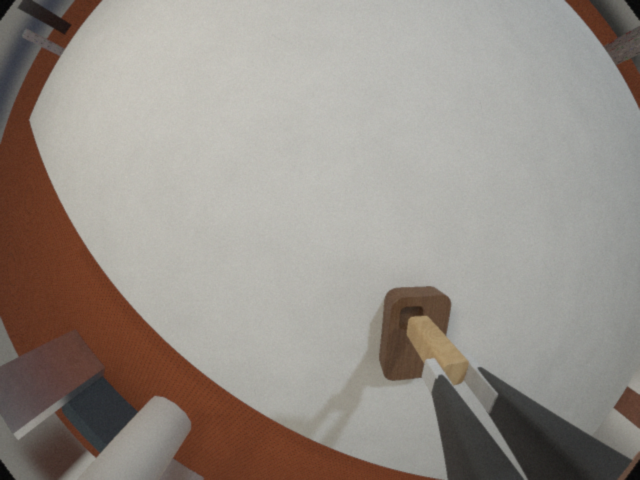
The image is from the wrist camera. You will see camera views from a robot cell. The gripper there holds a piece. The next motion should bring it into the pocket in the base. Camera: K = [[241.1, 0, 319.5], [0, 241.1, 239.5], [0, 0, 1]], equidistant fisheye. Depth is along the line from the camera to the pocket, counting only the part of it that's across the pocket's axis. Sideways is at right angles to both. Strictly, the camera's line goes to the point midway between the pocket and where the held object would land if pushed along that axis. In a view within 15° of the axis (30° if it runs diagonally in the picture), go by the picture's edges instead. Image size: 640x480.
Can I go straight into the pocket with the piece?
Yes. It's lined up and straight, so slide it straight in.
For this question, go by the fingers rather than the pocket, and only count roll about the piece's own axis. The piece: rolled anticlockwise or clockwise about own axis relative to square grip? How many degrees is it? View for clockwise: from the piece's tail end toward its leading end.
0.0°
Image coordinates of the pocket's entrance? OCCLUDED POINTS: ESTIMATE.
(411, 318)
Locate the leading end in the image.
(417, 326)
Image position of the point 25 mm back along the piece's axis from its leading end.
(429, 342)
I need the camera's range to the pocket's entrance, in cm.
19.9 cm
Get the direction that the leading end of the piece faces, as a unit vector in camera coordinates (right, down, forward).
[0.05, -0.09, 0.99]
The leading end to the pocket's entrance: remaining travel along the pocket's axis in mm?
15 mm
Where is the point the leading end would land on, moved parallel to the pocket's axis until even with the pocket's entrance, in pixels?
(411, 318)
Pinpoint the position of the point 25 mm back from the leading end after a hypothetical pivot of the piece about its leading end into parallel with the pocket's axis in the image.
(429, 342)
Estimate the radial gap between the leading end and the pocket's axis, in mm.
0
